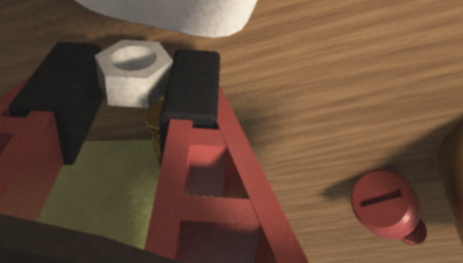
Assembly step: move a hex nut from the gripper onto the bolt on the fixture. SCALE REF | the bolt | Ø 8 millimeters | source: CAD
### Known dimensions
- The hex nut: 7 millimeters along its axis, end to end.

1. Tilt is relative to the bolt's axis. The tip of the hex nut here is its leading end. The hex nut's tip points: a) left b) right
a

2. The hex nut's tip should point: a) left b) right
b

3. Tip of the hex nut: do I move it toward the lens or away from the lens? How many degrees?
Away from the lens, 11°

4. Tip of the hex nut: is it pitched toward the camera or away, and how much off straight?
Toward, 11°

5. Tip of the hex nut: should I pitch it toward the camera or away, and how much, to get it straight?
Away, 11°

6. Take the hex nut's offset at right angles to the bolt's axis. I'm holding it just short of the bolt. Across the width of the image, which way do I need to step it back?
To the right.
